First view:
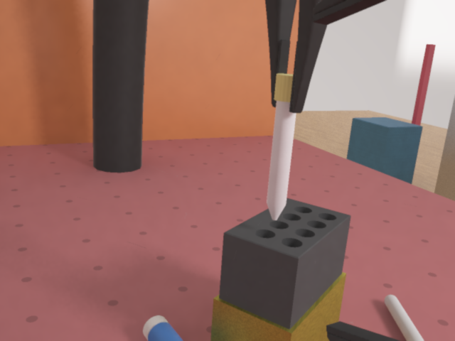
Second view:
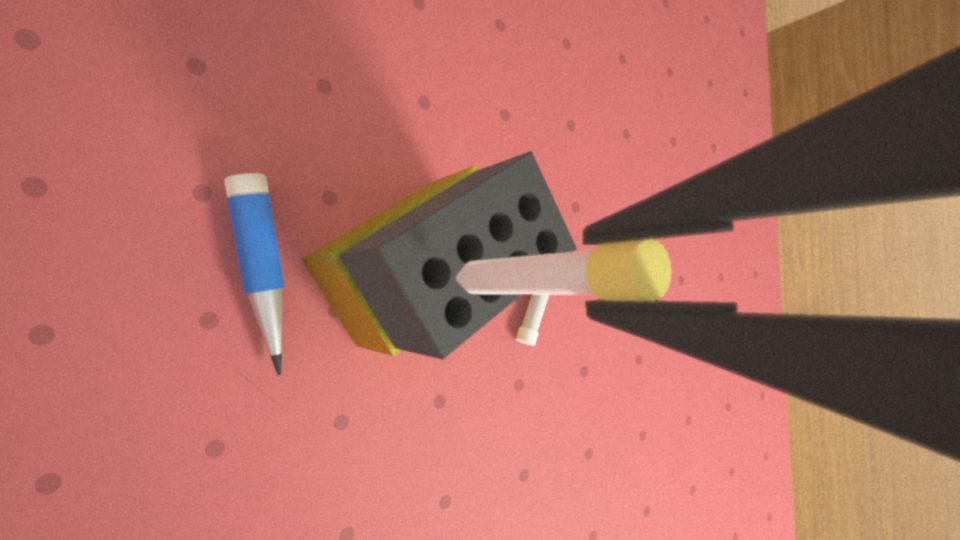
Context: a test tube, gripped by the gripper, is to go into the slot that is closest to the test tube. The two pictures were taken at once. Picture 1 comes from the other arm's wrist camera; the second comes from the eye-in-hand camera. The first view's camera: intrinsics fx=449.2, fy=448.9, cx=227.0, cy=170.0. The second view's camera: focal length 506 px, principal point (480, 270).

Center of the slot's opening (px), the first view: (265, 233)
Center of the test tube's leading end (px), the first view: (274, 219)
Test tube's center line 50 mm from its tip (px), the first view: (283, 137)
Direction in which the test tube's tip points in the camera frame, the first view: [-0.07, 0.96, 0.28]
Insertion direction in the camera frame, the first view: [-0.07, 0.96, 0.28]
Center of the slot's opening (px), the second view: (436, 273)
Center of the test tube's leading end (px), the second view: (459, 278)
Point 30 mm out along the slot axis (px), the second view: (479, 270)
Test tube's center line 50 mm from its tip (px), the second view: (550, 274)
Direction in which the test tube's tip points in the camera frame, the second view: [-0.55, 0.03, 0.84]
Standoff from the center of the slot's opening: 9.7 mm
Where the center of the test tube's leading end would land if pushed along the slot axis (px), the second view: (446, 278)
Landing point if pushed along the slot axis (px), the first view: (272, 234)

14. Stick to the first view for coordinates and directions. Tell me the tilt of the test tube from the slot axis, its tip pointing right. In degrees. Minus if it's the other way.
0.0
